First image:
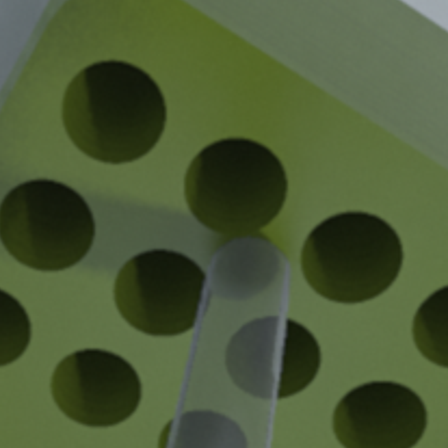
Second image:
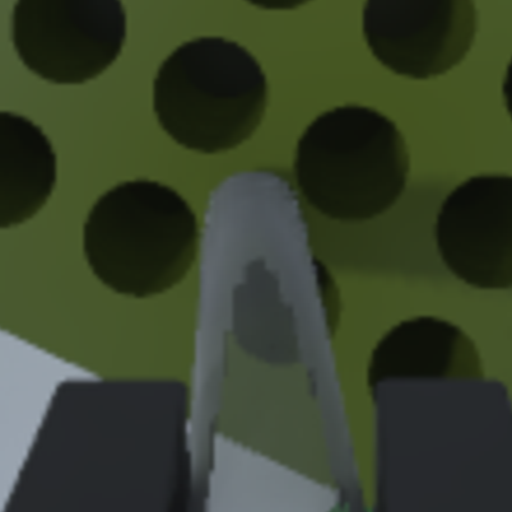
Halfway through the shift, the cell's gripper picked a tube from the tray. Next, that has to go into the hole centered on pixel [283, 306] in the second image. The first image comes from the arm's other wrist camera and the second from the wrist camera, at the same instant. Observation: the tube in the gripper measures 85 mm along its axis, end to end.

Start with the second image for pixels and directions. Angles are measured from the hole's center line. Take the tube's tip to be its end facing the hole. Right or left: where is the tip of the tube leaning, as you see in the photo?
left
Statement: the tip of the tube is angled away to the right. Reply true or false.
false
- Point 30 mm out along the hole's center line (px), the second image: (281, 410)
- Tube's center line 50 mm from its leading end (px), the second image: (265, 383)
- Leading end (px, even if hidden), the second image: (253, 218)
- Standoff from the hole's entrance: 1.8 mm
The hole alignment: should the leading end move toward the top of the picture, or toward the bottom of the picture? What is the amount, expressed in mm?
Down, 9.7 mm
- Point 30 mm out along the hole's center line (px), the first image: (221, 312)
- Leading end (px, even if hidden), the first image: (249, 272)
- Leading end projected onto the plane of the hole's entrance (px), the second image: (253, 213)
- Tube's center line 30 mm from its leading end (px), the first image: (226, 404)
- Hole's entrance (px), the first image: (235, 187)
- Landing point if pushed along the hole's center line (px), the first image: (250, 265)
